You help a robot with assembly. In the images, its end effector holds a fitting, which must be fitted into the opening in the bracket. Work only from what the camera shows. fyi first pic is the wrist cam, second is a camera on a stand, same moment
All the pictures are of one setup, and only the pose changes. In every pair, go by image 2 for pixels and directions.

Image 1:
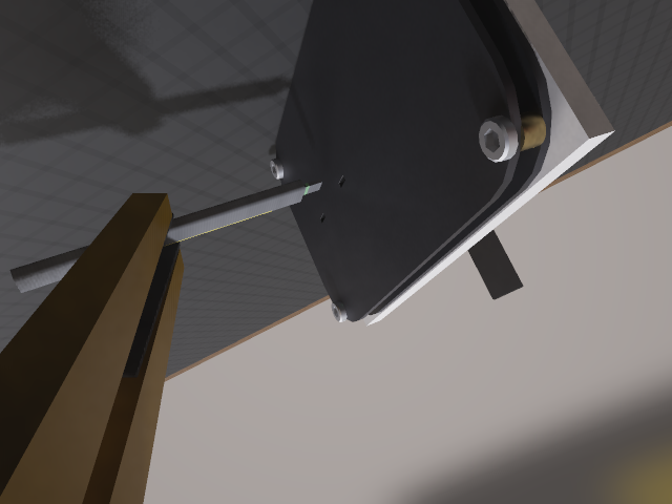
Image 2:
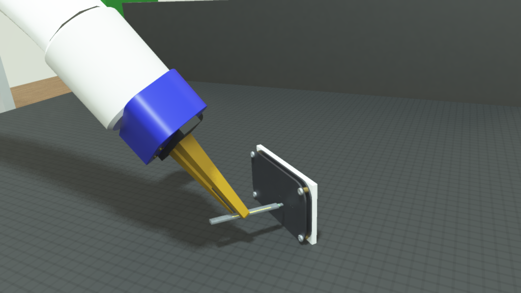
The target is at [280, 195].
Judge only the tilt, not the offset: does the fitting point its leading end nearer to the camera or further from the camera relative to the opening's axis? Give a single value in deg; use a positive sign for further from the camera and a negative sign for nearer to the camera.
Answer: -0.3
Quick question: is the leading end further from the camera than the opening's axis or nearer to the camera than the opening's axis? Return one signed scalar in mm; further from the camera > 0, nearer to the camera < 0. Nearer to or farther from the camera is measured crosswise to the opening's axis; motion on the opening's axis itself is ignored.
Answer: -4.1
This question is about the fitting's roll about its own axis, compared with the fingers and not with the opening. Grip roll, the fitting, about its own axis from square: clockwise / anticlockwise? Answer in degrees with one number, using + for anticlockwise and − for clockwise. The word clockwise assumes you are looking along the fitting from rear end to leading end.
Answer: -26.6
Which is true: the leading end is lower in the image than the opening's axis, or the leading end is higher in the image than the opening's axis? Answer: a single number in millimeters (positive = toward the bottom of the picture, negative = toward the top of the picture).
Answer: 7.7
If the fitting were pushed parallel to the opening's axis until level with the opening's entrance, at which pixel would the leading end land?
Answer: [284, 203]
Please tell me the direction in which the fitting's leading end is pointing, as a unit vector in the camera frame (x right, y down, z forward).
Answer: [0.90, -0.16, 0.39]
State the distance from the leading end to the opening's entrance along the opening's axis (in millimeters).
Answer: 2.0

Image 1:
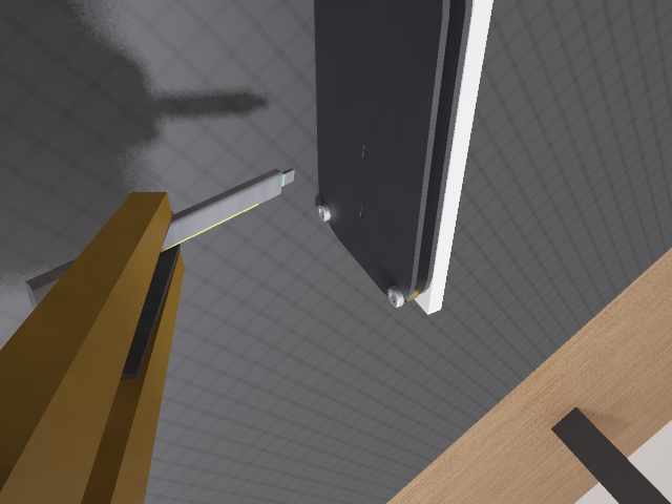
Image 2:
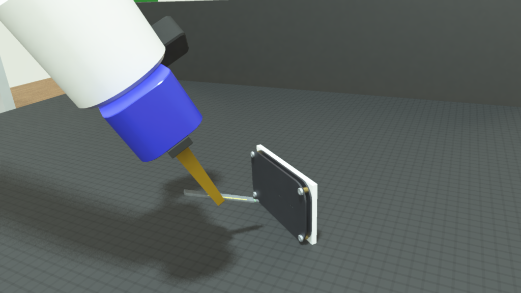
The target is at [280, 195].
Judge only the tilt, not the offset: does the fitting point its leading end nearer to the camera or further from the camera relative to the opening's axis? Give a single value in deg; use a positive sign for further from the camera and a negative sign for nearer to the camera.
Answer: 7.7
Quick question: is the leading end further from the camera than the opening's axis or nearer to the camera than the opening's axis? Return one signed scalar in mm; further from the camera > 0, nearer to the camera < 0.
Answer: -0.5
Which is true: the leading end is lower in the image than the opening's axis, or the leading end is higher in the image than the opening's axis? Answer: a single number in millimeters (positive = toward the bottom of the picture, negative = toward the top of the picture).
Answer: -1.5
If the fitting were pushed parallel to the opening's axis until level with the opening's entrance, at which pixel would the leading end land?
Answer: [279, 194]
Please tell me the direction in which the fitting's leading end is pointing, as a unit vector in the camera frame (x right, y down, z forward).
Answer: [0.88, 0.16, 0.45]
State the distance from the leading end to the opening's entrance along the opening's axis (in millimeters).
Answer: 22.0

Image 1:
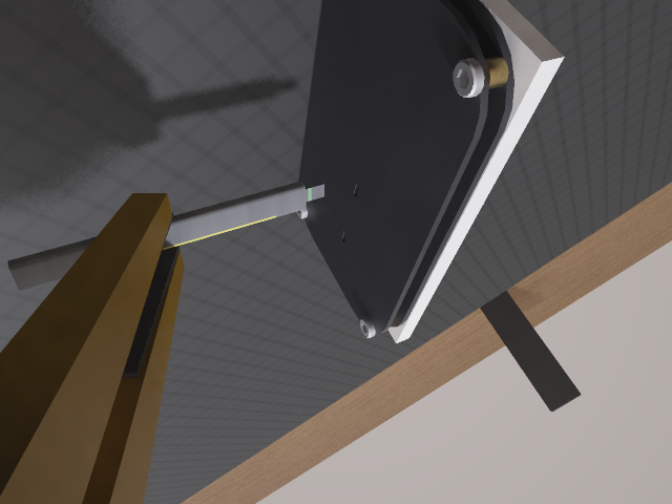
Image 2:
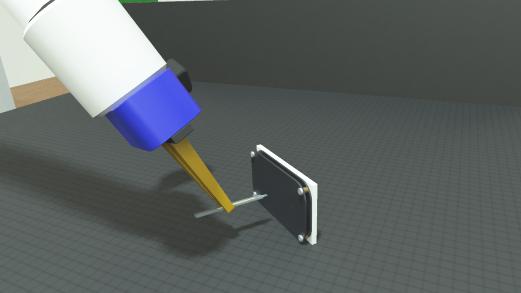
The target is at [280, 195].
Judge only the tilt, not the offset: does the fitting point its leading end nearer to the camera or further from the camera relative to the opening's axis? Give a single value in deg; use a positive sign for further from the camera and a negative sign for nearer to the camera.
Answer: -0.4
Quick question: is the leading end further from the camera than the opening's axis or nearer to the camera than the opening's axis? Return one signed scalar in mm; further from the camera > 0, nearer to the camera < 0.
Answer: 4.5
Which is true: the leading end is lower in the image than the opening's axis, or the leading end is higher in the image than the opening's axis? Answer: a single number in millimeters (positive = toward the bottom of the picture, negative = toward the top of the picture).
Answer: -4.4
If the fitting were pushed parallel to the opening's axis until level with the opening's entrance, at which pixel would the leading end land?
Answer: [276, 191]
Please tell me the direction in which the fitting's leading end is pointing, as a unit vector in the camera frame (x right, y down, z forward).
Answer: [0.89, -0.21, 0.40]
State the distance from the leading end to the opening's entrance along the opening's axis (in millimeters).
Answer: 10.7

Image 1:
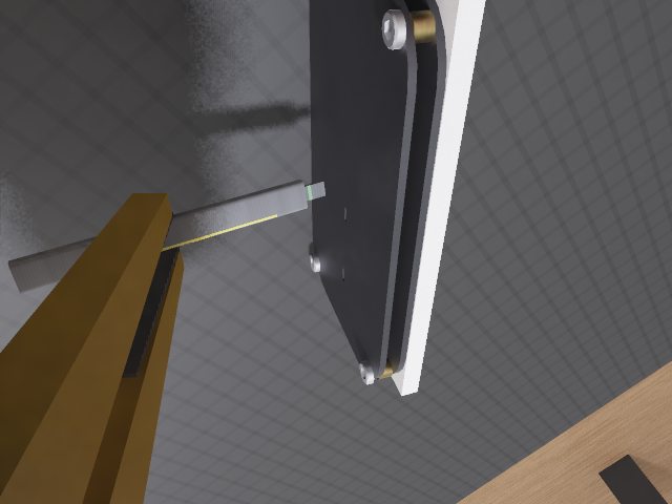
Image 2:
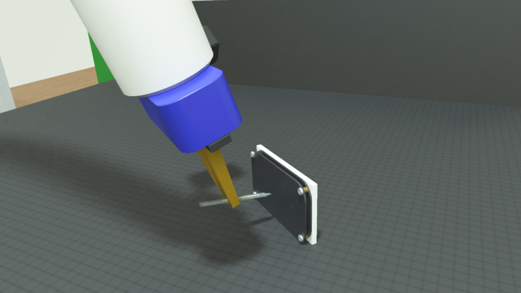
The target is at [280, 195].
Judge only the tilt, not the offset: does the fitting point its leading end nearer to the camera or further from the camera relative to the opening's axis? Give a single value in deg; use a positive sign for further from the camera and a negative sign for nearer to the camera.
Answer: 5.6
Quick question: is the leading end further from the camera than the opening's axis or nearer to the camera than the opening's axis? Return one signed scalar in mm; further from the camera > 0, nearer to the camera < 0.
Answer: 7.6
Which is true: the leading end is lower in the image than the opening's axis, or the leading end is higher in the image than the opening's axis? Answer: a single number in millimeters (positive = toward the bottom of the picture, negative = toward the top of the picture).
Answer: -4.5
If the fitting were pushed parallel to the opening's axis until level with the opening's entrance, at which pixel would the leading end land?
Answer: [275, 192]
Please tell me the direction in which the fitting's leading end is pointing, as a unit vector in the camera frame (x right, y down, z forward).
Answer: [0.88, -0.08, 0.48]
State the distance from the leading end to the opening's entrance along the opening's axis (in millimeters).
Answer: 5.6

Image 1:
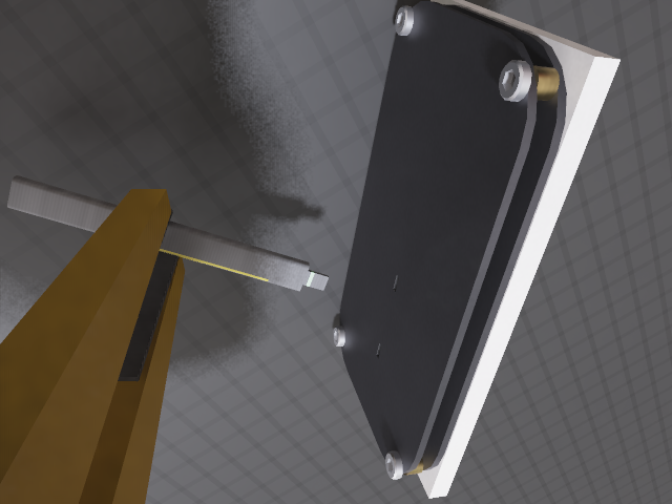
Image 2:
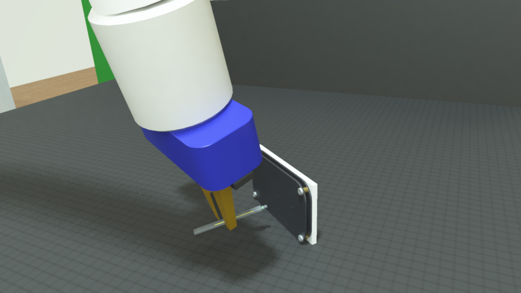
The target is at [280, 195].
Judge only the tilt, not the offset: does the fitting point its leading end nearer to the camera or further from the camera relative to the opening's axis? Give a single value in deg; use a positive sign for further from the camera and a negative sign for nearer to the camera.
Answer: -17.2
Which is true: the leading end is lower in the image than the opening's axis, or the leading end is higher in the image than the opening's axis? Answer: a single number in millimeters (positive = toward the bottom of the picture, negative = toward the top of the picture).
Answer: 5.1
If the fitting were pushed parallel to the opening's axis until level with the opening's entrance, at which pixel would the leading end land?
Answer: [281, 201]
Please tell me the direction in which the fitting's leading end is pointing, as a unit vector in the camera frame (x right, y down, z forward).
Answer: [0.94, -0.32, 0.13]
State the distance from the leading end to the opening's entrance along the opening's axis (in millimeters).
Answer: 15.3

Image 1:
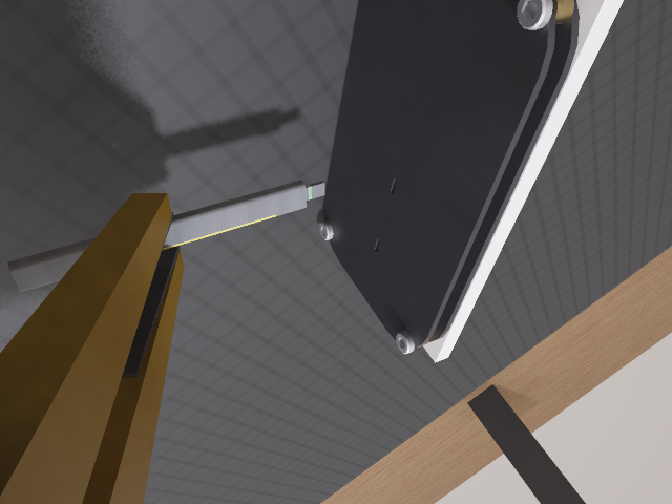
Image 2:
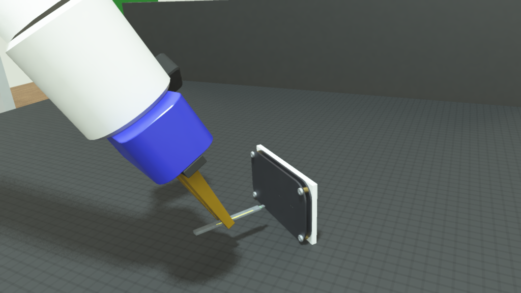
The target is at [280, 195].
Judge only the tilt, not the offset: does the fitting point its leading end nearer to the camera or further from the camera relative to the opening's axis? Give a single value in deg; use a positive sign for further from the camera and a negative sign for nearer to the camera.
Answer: 4.6
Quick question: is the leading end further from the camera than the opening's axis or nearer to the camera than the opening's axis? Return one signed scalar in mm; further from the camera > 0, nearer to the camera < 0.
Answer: 2.6
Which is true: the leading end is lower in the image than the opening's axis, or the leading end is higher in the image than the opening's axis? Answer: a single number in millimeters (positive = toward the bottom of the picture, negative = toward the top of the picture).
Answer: 4.1
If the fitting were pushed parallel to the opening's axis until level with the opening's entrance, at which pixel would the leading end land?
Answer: [280, 200]
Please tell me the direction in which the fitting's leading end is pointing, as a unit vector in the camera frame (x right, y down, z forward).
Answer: [0.84, -0.25, 0.49]
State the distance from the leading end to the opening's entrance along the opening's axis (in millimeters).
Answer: 16.9
